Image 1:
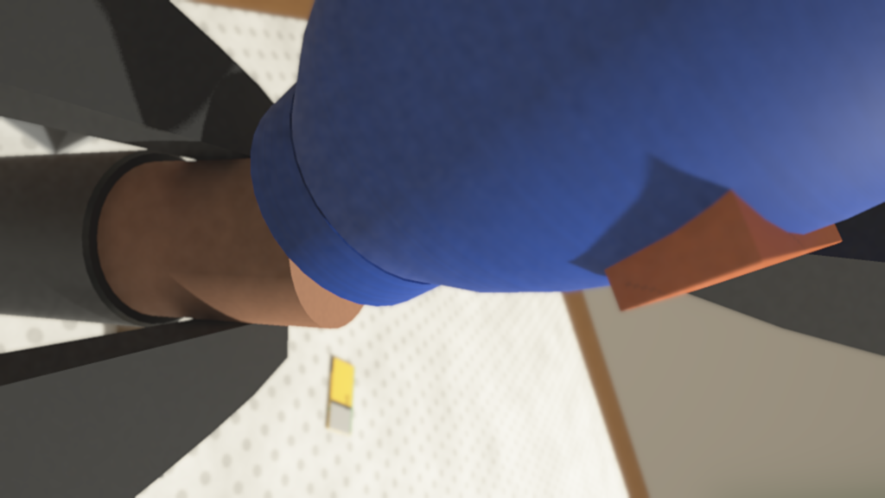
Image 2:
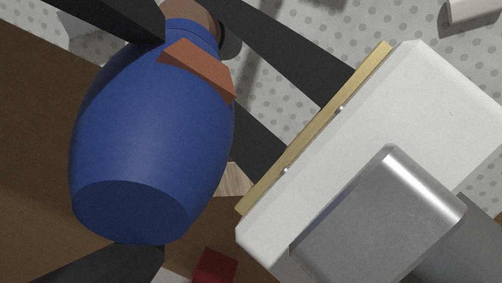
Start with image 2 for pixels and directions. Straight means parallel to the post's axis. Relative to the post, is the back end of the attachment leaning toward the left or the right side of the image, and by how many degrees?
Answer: Toward the right side, 2 degrees
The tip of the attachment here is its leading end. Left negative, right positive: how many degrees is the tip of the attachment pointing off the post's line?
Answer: -2°
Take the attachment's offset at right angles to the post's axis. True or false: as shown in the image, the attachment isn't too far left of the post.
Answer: True
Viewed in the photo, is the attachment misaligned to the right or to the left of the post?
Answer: Right
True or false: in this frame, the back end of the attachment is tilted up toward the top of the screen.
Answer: False
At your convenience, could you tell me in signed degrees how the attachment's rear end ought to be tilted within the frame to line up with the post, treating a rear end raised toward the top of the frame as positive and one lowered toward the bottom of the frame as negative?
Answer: +31°
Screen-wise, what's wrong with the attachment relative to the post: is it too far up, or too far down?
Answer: It's too far down on the screen.
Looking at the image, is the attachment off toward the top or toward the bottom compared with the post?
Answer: It's off toward the bottom of the image.
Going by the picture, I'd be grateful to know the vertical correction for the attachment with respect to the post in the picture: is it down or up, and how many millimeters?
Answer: Up, 10.0 mm
